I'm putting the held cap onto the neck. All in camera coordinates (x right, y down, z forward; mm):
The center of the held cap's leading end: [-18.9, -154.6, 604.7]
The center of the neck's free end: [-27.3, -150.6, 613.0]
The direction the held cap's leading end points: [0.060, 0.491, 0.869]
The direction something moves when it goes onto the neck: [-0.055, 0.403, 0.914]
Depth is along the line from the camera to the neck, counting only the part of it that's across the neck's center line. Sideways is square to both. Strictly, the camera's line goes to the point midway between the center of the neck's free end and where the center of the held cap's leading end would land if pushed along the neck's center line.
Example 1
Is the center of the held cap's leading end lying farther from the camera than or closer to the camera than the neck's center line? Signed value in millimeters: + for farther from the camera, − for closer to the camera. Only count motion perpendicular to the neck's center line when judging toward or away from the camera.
0

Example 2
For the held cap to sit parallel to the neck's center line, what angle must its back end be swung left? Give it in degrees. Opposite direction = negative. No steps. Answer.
-7

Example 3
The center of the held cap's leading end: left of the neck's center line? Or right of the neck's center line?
Right

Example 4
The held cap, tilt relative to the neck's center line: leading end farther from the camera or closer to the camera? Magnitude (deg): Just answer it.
6° closer
